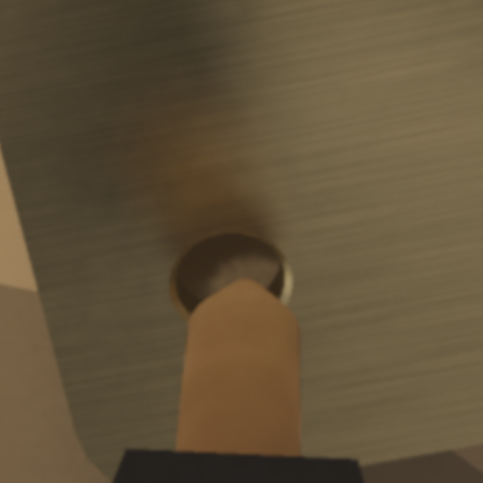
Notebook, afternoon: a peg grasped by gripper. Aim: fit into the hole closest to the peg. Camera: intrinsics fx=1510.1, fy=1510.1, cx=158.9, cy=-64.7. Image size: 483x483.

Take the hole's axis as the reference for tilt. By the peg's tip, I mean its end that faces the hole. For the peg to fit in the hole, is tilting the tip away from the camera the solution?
Yes

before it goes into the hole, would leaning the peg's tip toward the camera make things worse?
yes

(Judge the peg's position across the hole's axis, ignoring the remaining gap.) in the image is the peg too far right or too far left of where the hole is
too far right

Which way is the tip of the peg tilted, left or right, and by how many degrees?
Right, 7 degrees

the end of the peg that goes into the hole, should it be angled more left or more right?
left
